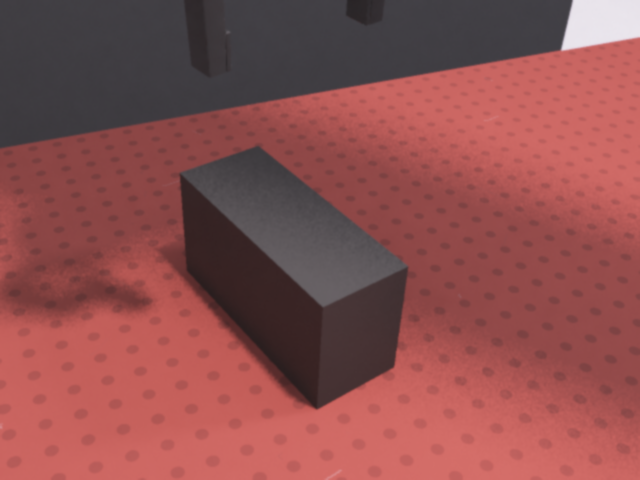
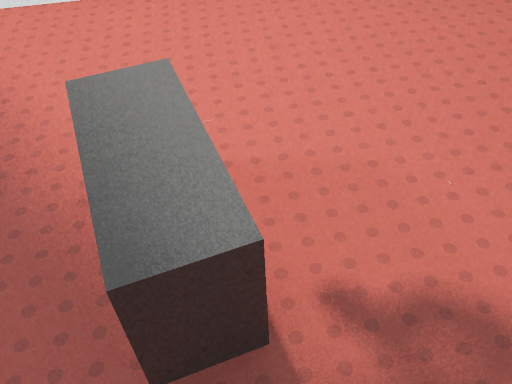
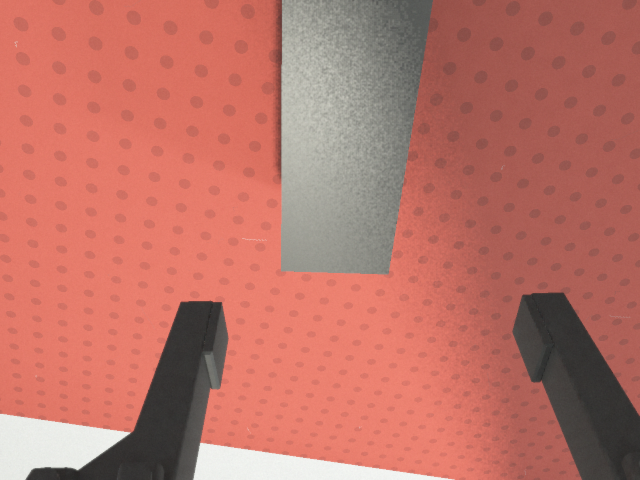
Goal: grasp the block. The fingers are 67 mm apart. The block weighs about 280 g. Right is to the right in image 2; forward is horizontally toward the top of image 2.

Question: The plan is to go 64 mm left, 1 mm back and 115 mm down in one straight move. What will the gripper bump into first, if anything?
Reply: The block
